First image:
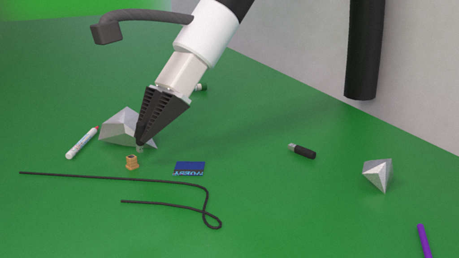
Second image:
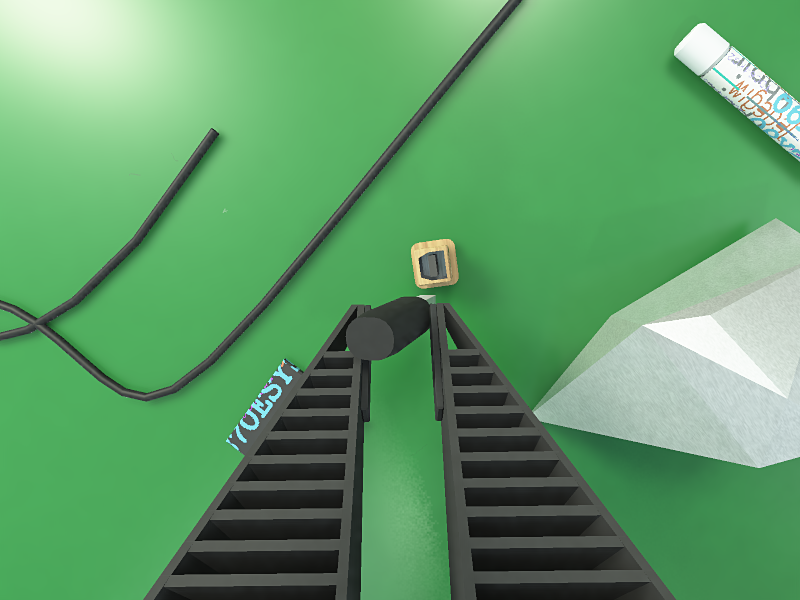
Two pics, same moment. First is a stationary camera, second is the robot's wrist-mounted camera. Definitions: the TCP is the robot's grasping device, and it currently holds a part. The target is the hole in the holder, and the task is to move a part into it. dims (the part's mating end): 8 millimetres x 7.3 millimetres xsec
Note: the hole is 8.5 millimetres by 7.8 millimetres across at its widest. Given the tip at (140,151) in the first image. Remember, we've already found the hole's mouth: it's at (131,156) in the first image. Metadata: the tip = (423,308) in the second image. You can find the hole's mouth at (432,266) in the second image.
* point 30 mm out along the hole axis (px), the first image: (129,135)

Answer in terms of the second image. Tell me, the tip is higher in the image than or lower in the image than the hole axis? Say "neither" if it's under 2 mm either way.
lower

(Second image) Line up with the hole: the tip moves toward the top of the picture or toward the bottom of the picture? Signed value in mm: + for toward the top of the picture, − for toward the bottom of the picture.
12.0

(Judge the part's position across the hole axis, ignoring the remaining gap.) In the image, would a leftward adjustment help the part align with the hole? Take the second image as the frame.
No
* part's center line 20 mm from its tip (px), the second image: (402,320)
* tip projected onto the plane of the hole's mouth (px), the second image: (425,305)

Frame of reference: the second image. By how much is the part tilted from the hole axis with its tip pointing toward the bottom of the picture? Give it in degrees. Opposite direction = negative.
-1.0

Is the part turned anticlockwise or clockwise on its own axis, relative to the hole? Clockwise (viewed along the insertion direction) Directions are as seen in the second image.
clockwise

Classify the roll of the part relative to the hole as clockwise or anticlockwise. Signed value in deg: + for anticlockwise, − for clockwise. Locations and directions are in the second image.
-7.2
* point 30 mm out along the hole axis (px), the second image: (425,272)
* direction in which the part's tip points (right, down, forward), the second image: [0.32, -0.15, 0.93]
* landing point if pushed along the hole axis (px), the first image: (140,154)

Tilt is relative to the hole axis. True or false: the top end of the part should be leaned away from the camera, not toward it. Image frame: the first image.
True

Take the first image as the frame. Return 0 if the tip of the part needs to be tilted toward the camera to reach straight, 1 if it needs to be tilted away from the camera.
0
